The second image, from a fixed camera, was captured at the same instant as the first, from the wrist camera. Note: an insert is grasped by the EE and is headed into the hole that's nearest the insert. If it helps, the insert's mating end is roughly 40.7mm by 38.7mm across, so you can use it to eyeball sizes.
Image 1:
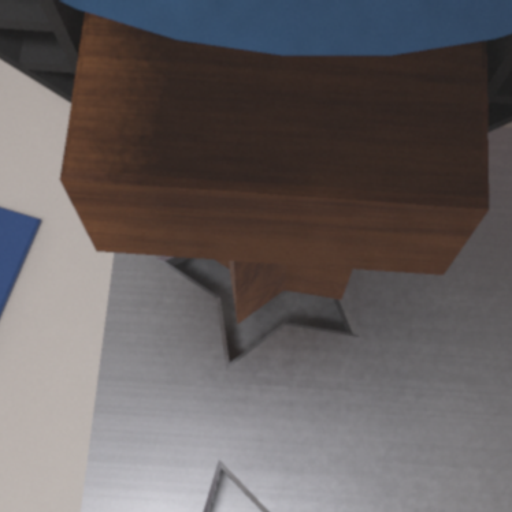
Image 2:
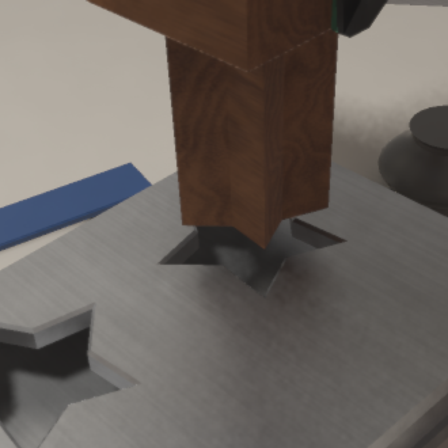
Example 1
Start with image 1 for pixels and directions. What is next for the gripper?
It's lined up and straight, so guide it straight in.
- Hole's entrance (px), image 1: [269, 266]
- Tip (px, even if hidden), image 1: [271, 247]
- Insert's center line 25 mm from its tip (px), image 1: [274, 202]
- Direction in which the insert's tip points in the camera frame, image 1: [-0.03, 0.28, 0.96]
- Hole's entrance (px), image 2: [247, 233]
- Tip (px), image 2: [251, 205]
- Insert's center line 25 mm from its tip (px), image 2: [250, 127]
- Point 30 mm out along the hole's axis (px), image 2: [245, 142]
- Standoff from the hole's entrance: 9 mm
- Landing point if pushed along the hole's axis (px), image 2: [252, 230]
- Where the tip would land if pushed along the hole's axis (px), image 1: [270, 260]

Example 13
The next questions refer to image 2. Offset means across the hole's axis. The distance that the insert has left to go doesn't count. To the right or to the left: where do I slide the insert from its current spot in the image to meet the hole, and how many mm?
To the left, 1 mm
